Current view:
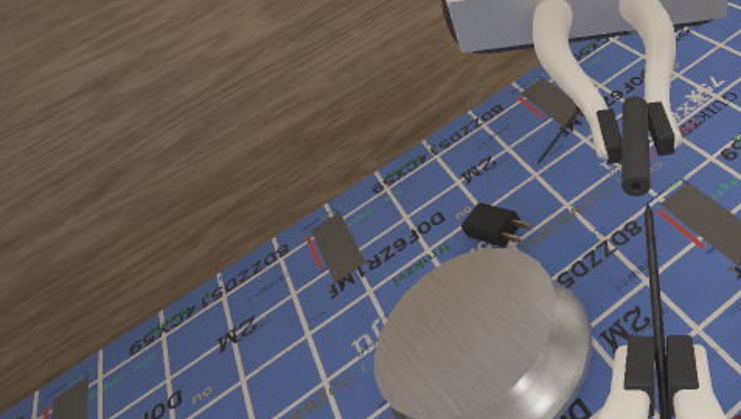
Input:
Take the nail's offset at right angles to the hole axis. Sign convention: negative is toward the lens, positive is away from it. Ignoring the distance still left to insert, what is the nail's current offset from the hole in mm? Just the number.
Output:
-4.9
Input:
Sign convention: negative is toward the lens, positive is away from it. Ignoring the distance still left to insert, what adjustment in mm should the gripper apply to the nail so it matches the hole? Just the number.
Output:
4.9
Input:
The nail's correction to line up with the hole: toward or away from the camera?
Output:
Away
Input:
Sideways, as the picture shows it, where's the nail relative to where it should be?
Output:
Too far right
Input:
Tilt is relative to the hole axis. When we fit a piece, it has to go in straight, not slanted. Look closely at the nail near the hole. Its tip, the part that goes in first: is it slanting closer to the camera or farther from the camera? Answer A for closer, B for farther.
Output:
A
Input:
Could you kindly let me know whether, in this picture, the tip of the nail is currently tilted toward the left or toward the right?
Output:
The tip is tilted toward the left.
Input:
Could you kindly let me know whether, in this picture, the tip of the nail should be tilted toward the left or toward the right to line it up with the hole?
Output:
The tip should be tilted toward the right.
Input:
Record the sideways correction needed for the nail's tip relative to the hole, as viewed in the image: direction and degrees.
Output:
Right, 2°
